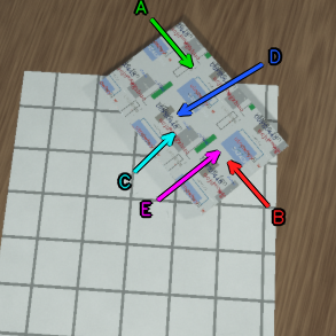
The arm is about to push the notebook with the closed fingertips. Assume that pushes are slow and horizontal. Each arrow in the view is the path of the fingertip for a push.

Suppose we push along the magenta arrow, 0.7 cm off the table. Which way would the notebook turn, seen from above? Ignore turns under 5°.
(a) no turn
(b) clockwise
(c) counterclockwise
c
